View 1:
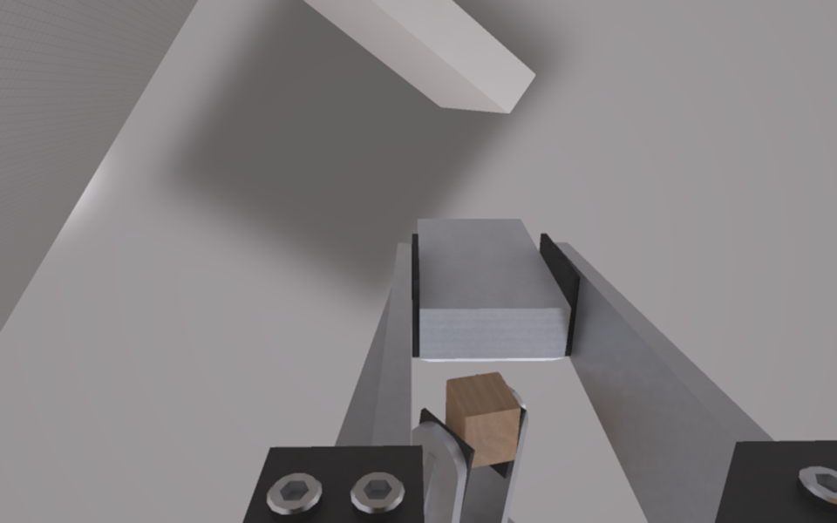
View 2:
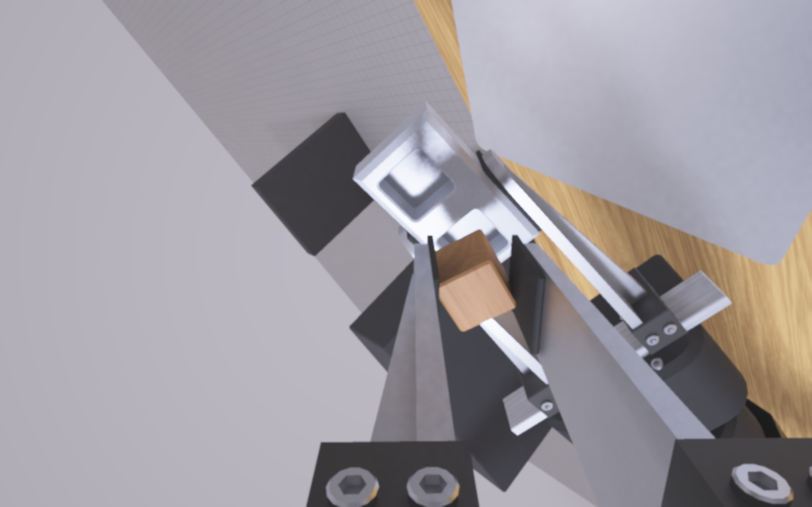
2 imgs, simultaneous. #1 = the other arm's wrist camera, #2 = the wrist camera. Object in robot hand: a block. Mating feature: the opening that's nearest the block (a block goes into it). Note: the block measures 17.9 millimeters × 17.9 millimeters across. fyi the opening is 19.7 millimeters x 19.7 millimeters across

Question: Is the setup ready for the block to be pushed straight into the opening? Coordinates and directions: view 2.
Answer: No. Twist the block 13° counterclockwise, as seen from its tail end. Move the block 3.1 mm right and 7.5 mm away from the camera. Then push it straight in.
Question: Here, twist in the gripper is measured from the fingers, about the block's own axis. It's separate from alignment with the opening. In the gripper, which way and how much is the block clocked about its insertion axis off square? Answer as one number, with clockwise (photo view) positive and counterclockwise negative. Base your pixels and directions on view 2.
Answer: -30°
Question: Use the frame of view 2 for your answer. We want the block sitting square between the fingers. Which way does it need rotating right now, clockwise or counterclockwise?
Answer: It needs rotating clockwise, by 30°.
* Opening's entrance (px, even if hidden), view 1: (493, 333)
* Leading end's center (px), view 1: (482, 391)
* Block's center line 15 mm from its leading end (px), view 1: (480, 430)
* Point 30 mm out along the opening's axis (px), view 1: (487, 422)
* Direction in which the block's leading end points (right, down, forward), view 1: [0.00, -0.91, -0.41]
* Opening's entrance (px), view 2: (472, 243)
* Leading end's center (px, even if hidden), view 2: (467, 261)
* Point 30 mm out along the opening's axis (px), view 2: (483, 286)
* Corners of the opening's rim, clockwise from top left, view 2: (434, 242), (476, 208), (510, 244), (469, 275)
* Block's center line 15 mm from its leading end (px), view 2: (473, 287)
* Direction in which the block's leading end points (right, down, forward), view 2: [-0.01, -0.47, 0.88]
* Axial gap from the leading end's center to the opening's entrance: 25.3 mm
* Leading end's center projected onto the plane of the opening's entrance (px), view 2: (460, 227)
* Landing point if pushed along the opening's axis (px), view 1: (486, 318)
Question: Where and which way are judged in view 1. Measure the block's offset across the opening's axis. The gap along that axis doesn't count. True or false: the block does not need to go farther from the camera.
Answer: True
